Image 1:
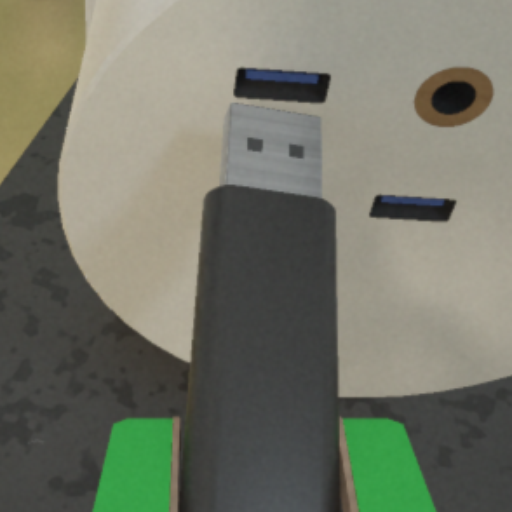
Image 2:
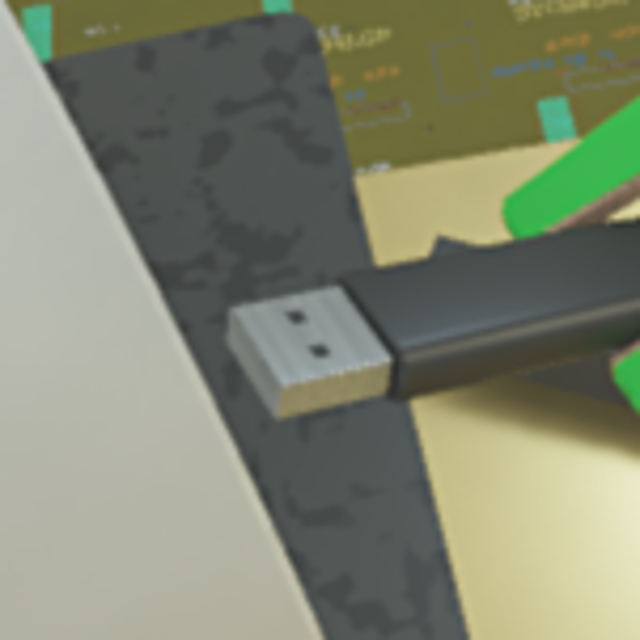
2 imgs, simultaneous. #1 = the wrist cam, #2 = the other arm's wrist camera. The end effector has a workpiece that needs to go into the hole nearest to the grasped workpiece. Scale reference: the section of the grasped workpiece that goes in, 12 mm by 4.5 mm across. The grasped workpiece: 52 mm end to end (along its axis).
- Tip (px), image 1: [272, 117]
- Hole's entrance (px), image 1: [281, 85]
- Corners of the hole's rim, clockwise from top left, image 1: [236, 66], [332, 73], [325, 104], [232, 97]
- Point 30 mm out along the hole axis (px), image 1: [299, 261]
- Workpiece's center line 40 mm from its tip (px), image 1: [261, 451]
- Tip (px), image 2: [251, 363]
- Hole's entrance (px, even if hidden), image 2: [185, 377]
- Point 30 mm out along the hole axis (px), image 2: [461, 244]
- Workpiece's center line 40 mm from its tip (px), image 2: [595, 287]
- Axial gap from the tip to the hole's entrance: 6 mm
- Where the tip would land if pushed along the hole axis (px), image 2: [193, 391]
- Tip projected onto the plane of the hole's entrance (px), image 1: [269, 87]

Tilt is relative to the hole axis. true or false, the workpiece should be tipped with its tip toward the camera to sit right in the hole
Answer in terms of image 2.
false

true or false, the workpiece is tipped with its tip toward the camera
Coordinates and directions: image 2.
true

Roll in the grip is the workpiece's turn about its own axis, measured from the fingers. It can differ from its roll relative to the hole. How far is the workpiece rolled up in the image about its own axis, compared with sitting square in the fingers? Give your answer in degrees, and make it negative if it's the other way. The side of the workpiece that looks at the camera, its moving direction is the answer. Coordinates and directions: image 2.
11

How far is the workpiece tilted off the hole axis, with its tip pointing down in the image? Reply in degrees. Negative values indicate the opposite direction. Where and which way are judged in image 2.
-13

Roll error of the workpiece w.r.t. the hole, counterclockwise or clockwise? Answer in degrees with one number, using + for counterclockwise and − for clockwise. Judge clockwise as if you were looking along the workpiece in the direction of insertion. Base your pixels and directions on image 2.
-7

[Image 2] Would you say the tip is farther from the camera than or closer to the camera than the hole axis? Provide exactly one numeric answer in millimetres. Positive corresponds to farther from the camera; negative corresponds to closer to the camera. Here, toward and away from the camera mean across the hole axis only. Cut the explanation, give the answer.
-1

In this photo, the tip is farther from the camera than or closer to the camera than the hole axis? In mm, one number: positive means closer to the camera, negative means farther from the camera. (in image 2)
1

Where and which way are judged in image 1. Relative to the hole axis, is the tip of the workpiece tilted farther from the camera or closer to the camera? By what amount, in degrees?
Closer, 19°
